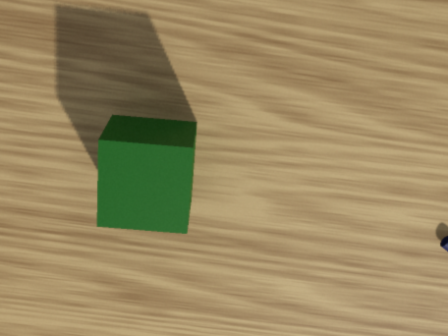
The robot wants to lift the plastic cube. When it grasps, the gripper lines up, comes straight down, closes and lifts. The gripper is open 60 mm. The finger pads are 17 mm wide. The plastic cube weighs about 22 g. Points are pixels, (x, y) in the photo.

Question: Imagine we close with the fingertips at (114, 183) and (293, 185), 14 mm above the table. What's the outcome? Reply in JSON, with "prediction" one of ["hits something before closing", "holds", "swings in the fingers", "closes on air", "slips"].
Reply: {"prediction": "hits something before closing"}
